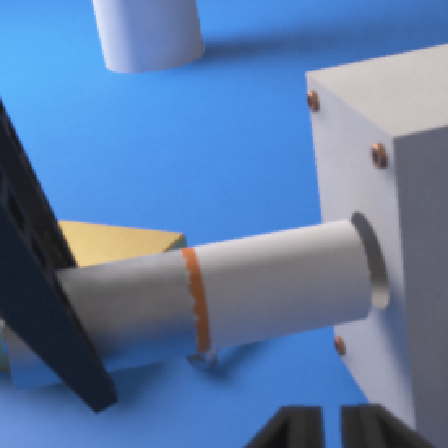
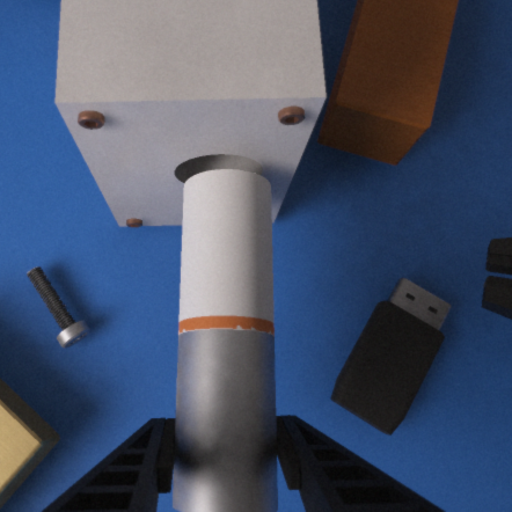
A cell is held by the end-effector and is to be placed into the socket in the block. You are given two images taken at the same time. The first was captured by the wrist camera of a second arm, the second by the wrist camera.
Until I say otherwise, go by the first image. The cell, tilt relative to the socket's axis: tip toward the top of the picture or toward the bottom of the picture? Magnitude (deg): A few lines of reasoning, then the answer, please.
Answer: Tip at (355, 269)
50 mm back along its center line: (116, 314)
If it were straight, that would be at (119, 332)
The difference has a component of 17.9 px toward the top of the picture
At about 5.17 px/mm, that's 17.9 / 5.17 = 3.5 mm
Its back end leans asin(3.5 / 50) = 4° that way, so its tip points toward the bottom of the picture
Answer: Down, 4°

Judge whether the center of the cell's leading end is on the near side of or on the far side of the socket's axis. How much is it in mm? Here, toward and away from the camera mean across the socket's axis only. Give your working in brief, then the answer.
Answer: The first image: tip at (355, 269), socket at (368, 260)
The second image: tip at (227, 186), socket at (218, 172)
Let g be the gap along the axis, d the offset away from the first image's camera, and s the offset downward in the first image
s ≈ 1.1 mm
In the first image it looks 3.0 mm out along the axis: 0.95 g + 0.3 d = 3.0
In the second image it looks 2.1 mm across the axis (right is positive): -0.87 d + 0.49 s = 2.1
Solving: g = 3.7 mm, d = -1.8 mm
Answer: Near side, 1.8 mm
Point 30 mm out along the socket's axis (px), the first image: (233, 296)
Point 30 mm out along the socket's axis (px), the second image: (222, 295)
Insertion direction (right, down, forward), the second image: [-0.02, -0.96, 0.28]
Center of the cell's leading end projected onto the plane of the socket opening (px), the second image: (226, 172)
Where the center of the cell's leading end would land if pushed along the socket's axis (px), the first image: (372, 264)

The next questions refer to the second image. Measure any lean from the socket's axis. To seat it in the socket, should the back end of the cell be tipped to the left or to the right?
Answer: right

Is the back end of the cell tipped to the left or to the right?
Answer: left

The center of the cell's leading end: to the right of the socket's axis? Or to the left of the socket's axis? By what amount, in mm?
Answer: Right, 2.1 mm
